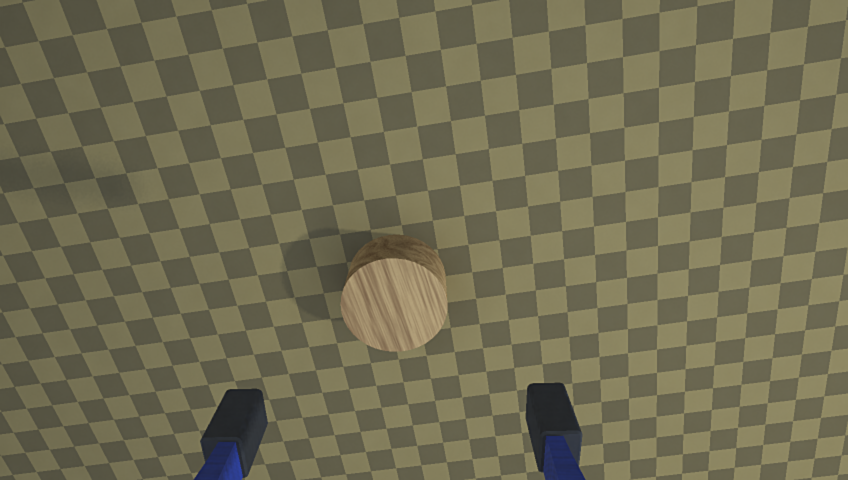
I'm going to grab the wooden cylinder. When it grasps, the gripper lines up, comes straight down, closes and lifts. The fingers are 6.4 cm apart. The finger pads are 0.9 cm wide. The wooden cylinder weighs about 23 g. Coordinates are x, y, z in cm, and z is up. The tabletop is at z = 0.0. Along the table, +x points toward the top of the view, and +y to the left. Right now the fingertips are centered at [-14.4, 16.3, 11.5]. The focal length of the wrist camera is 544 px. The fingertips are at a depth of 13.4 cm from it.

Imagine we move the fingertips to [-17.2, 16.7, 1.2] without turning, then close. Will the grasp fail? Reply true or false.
false

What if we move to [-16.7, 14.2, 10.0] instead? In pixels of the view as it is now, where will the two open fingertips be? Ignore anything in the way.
[363, 436] and [587, 432]

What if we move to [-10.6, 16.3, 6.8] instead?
[294, 199] and [508, 194]

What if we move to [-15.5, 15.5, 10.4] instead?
[310, 411] and [546, 407]

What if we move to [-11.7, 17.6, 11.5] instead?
[193, 310] and [475, 303]
